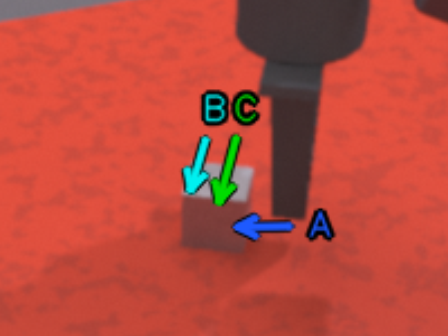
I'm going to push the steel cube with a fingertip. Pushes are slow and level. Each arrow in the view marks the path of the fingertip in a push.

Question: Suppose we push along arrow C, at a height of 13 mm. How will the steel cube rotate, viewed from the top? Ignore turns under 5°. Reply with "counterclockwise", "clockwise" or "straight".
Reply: straight
